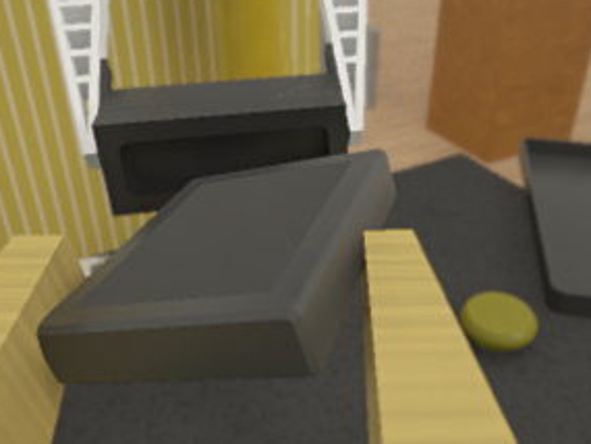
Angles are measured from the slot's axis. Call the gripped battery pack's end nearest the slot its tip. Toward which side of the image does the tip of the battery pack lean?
Right
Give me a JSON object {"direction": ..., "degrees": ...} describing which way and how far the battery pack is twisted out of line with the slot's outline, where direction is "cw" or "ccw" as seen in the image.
{"direction": "ccw", "degrees": 14}
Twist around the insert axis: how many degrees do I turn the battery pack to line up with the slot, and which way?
14°, clockwise
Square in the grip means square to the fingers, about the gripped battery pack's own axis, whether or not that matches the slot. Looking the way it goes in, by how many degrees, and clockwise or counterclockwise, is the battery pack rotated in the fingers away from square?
It's rotated 16° counterclockwise away from square.
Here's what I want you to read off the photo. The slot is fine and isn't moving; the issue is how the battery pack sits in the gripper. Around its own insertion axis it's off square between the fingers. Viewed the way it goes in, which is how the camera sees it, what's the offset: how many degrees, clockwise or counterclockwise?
16 degrees counterclockwise
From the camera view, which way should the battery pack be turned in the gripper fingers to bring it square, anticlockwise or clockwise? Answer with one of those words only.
clockwise
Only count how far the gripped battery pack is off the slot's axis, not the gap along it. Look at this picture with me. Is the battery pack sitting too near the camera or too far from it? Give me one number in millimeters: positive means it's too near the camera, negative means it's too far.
-1.0 mm
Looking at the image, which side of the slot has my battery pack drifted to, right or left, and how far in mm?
Right, 12.4 mm
